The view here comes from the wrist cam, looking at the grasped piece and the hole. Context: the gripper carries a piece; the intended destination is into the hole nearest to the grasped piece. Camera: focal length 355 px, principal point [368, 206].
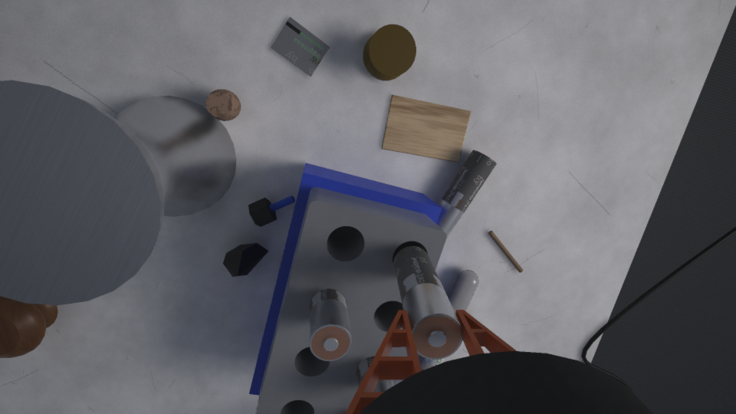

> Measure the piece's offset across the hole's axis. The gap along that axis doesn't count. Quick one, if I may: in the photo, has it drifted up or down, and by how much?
Down, 1 mm

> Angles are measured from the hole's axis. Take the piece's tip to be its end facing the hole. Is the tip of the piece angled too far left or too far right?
Too far right
